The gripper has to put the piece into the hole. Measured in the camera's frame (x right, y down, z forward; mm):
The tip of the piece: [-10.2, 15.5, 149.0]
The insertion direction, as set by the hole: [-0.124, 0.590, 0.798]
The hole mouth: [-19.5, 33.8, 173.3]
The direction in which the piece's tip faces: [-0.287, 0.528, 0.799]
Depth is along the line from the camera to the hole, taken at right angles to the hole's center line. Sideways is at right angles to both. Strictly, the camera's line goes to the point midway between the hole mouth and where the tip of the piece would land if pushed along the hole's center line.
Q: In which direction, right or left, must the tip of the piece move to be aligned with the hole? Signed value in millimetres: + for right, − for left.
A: -5.5
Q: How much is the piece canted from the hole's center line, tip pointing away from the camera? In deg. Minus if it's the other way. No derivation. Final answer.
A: 2.5
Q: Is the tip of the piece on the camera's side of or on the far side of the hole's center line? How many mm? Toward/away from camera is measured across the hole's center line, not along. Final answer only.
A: 0.5 mm to the far side
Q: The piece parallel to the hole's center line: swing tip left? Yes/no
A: no
